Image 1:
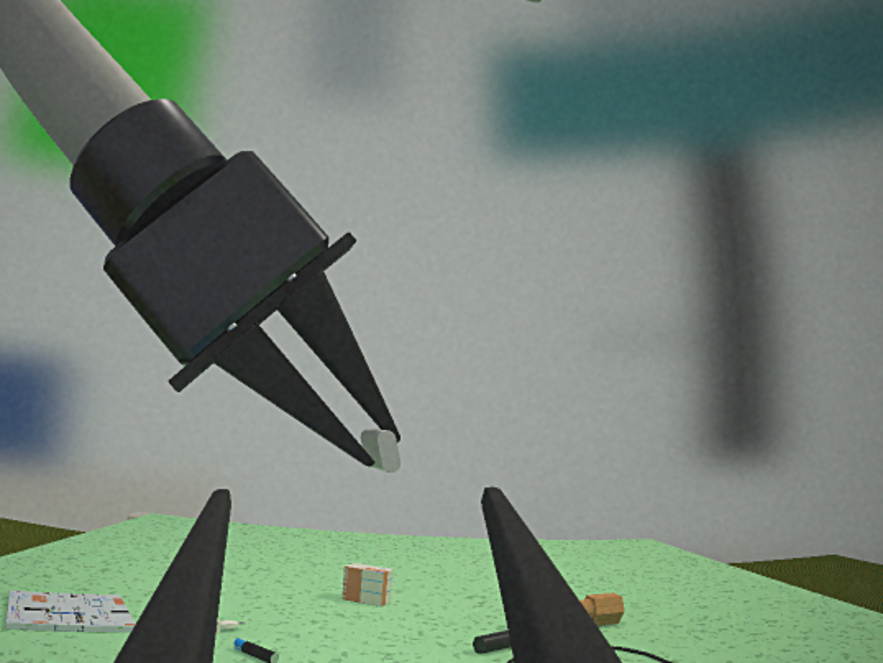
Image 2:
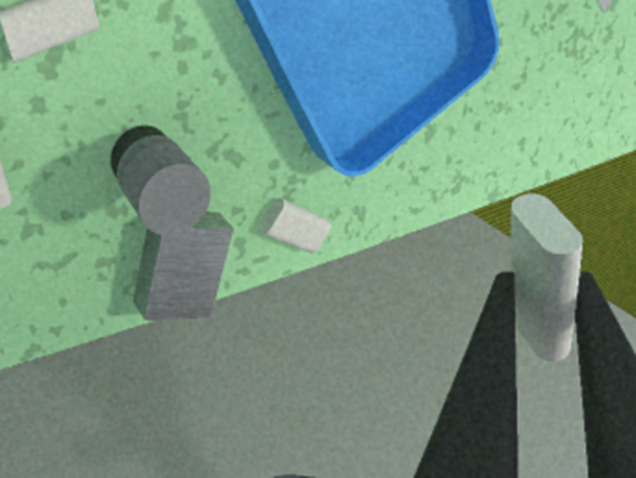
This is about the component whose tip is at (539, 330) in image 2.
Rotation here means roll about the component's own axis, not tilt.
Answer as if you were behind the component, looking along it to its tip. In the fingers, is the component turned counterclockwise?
yes
